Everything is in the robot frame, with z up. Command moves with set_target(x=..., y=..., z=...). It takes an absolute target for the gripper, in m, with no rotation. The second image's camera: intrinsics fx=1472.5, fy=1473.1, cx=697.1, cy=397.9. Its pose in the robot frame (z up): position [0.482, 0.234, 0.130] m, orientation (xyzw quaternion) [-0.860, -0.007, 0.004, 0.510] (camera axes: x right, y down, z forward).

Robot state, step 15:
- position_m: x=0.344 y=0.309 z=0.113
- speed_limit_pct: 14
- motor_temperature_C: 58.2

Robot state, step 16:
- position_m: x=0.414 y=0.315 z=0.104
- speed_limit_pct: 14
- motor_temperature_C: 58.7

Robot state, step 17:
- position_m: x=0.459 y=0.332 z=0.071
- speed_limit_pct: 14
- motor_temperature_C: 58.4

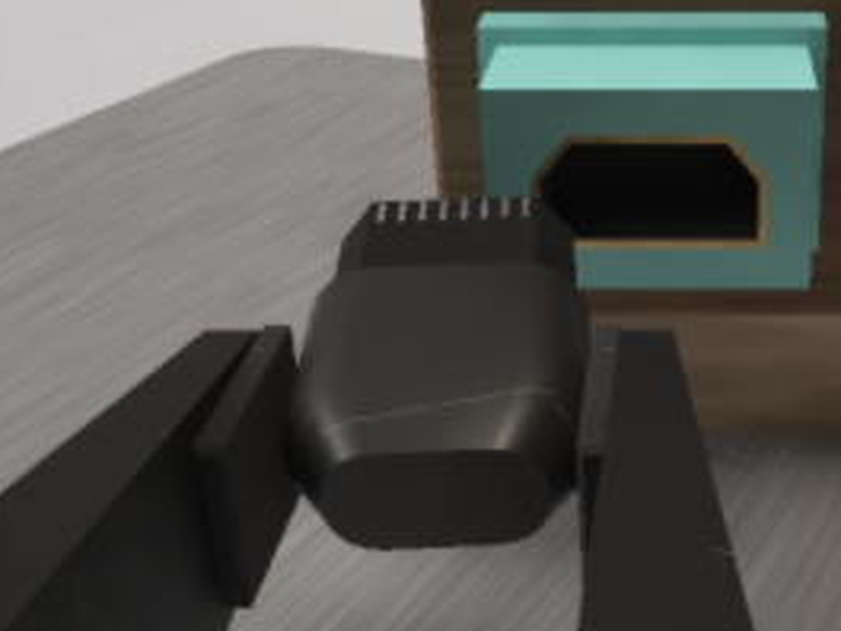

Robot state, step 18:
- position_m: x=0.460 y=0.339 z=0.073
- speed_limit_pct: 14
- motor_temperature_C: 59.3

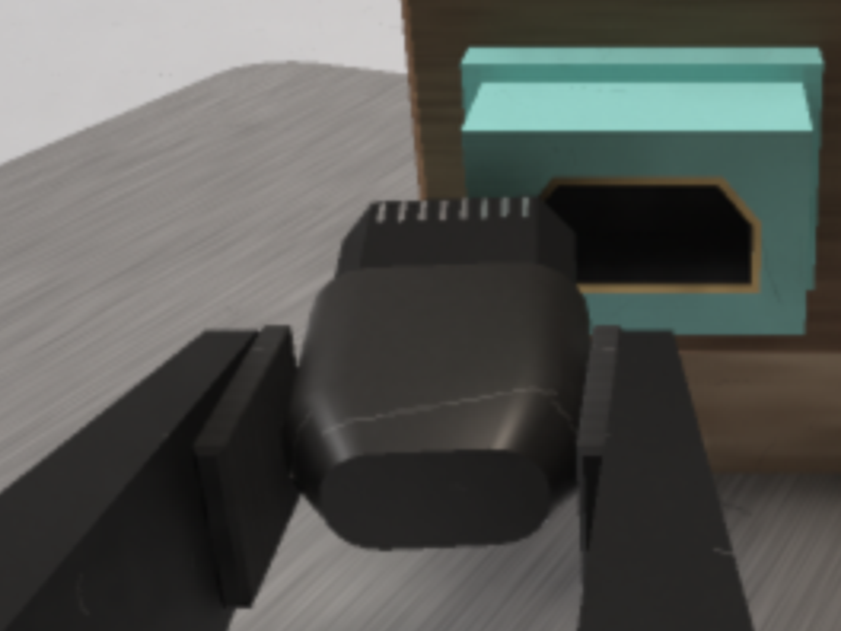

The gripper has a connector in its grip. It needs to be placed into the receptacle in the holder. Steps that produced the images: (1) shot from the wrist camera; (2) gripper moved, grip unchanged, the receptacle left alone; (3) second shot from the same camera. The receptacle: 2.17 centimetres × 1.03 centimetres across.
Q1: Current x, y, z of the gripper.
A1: x=0.460 y=0.339 z=0.073

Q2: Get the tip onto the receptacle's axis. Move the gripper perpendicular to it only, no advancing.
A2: set_target(x=0.477, y=0.339, z=0.073)

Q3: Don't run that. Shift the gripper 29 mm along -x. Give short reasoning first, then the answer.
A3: Now at x=0.460 y=0.339 z=0.073
Move by x=-0.029 y=0.000 z=0.000
x: 0.460 - 0.029 = 0.431
y: 0.339 + 0.000 = 0.339
z: 0.073 + 0.000 = 0.073
Final answer: set_target(x=0.431, y=0.339, z=0.073)
